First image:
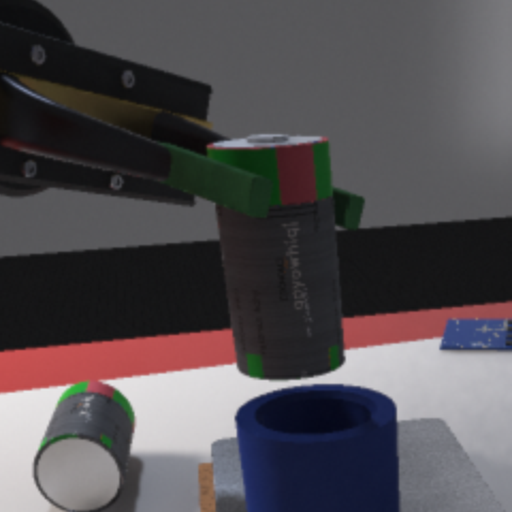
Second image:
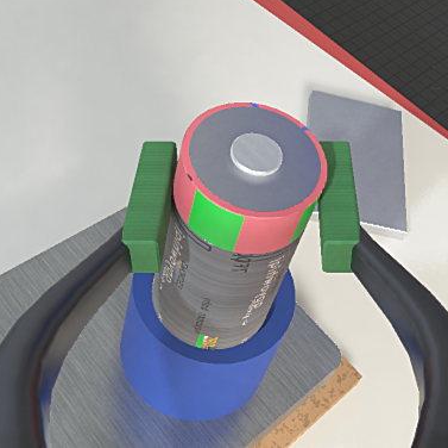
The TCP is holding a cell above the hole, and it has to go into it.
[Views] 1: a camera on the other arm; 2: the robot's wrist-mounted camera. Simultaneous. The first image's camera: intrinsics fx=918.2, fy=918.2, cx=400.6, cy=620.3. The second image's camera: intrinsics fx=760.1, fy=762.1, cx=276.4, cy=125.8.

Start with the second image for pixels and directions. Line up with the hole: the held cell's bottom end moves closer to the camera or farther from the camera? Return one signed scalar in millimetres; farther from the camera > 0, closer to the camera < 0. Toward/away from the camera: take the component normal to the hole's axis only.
+10.7

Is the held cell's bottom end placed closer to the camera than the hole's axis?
Yes

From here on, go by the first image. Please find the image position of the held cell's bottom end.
(291, 364)

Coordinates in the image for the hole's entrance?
(316, 411)

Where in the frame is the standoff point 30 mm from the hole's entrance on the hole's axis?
(308, 311)

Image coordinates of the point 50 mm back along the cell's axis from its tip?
(272, 185)

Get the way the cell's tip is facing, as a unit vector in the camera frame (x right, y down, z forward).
[0.04, 0.85, 0.53]

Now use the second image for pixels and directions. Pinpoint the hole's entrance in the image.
(215, 286)

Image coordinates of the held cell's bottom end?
(211, 294)

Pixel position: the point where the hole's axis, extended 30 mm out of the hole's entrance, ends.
(235, 227)

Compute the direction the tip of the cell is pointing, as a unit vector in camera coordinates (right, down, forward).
[-0.22, 0.66, 0.72]

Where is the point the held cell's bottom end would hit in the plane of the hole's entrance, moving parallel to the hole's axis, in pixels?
(203, 315)

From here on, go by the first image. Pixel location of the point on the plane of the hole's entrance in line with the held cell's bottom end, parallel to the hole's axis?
(295, 402)
